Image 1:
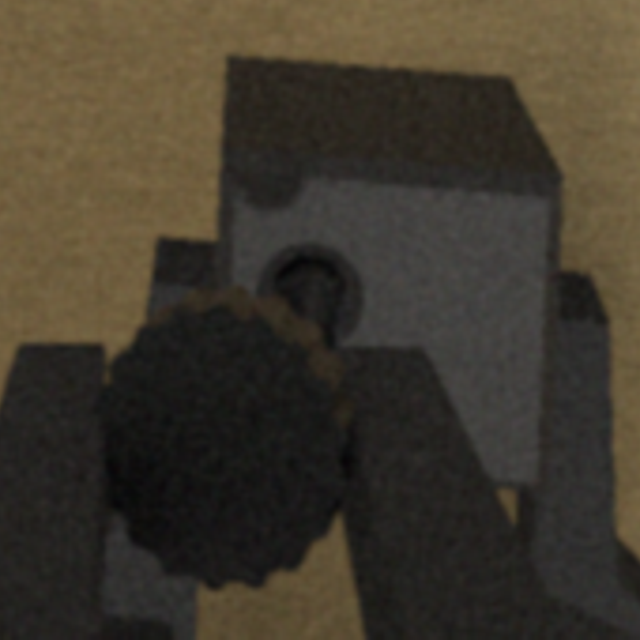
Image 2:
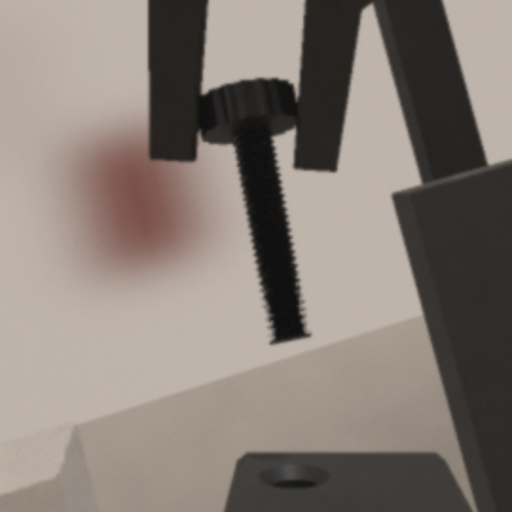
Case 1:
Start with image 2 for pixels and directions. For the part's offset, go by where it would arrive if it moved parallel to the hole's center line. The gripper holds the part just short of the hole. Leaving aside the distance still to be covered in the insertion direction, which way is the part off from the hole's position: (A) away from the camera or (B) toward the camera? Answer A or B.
A
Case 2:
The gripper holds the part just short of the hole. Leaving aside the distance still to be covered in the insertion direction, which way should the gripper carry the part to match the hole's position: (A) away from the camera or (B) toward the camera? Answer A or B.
B
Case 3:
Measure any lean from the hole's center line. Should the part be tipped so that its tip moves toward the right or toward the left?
Its tip should move toward the left.
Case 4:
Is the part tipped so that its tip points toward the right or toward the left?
Its tip points toward the right.
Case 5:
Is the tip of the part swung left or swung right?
It's swung right.
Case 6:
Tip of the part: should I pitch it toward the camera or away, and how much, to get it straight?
Away, 10°
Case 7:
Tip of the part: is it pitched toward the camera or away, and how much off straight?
Toward, 10°
